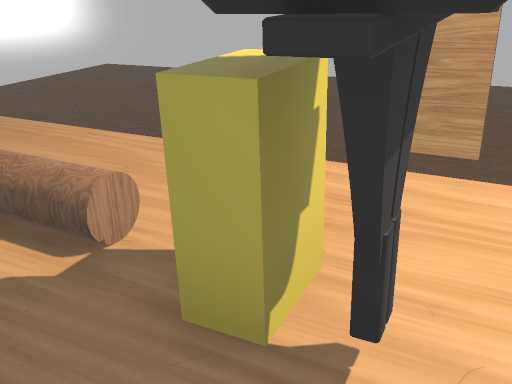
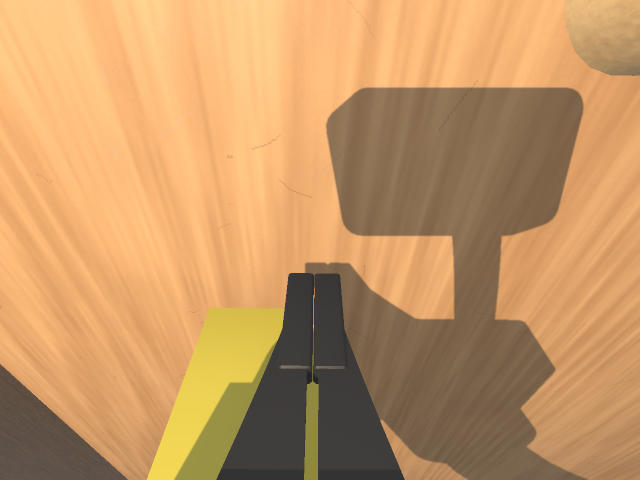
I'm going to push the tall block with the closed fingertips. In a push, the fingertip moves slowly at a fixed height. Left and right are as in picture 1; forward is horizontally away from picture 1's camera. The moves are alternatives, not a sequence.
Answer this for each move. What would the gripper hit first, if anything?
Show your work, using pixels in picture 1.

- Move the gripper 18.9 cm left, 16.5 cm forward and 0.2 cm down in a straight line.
Path of the gripper's tip: (371, 322) to (11, 165)
Height above the table: 1.5 cm to 1.3 cm
After 3.0 cm, a finger hits the tall block at (276, 71).
Answer: The tall block

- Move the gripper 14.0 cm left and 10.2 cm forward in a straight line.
Path of the gripper's tip: (371, 322) to (49, 202)
Height above the table: 1.5 cm to 1.5 cm
After 2.8 cm, a finger hits the tall block at (273, 72).
Answer: The tall block
